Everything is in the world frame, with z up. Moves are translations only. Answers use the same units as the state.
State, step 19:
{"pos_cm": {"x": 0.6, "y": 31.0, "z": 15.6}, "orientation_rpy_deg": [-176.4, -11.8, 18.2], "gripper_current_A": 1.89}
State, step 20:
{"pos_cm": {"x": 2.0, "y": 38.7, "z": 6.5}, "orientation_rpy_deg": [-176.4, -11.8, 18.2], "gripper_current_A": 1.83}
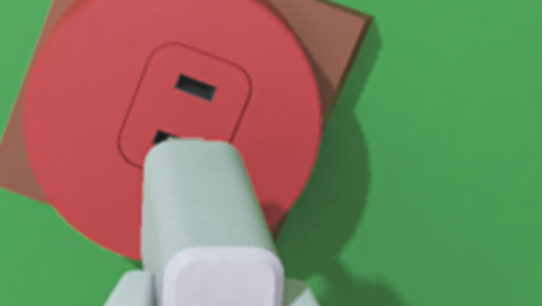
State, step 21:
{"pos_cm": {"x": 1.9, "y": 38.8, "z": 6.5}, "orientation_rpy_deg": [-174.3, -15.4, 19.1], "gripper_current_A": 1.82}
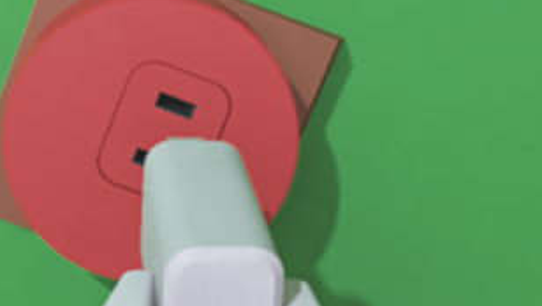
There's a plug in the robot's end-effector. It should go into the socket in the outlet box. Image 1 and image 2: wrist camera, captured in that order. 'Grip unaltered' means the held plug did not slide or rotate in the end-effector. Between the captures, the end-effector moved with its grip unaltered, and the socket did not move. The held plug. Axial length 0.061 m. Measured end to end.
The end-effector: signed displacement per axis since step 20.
{"x": -0.1, "y": 0.1, "z": 0.0}
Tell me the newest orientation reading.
[-174.3, -15.4, 19.1]
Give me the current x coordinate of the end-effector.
1.9 cm
